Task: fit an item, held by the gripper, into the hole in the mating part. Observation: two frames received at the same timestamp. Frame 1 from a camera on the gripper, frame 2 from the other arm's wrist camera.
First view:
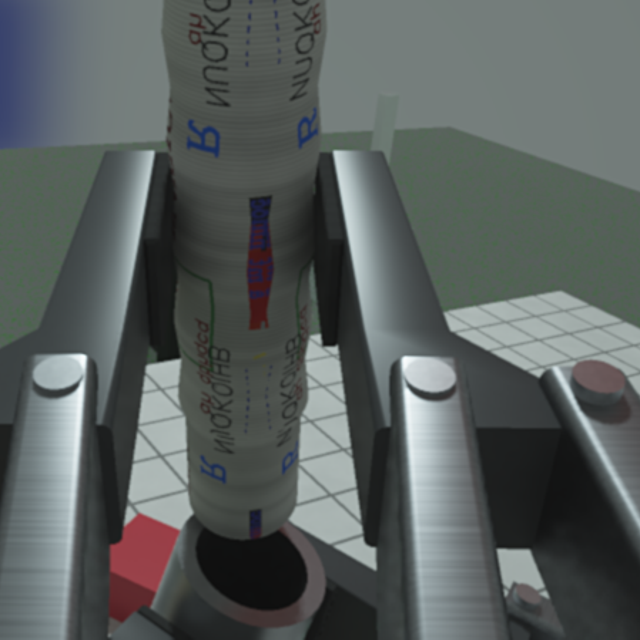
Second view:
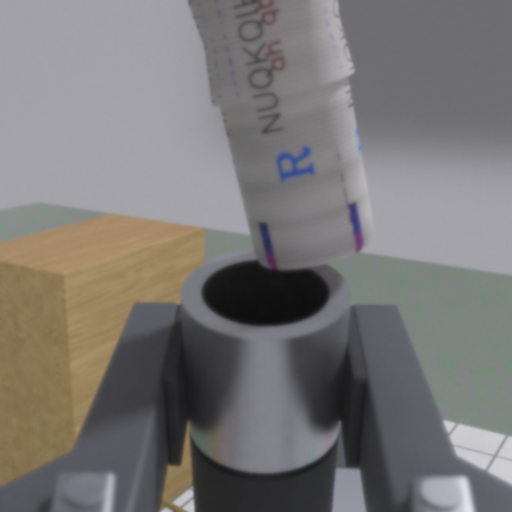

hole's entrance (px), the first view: (252, 560)
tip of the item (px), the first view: (242, 497)
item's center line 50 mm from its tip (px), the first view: (243, 252)
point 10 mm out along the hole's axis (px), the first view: (271, 516)
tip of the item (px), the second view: (315, 248)
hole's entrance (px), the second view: (265, 290)
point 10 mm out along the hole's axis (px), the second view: (266, 229)
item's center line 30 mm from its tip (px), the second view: (272, 42)
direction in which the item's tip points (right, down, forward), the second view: [0.23, 0.89, 0.39]
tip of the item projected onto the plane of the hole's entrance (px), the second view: (314, 265)
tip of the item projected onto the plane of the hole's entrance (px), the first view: (237, 510)
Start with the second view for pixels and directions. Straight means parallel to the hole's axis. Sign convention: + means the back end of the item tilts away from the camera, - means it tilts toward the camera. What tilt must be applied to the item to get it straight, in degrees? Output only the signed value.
-12
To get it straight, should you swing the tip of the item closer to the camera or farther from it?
farther
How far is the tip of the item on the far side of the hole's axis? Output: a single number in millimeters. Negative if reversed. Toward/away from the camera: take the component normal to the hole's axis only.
+7.8
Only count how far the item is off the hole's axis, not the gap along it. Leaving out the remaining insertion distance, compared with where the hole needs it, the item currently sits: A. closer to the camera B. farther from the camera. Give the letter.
B
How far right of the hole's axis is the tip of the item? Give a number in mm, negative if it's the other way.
+7.3
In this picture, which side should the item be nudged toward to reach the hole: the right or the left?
It should be nudged toward the left.
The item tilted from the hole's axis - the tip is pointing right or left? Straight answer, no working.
right
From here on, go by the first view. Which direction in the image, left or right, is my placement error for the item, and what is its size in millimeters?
Left, 5.4 mm
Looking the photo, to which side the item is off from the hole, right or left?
Left
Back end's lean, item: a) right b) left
b
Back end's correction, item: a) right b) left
a
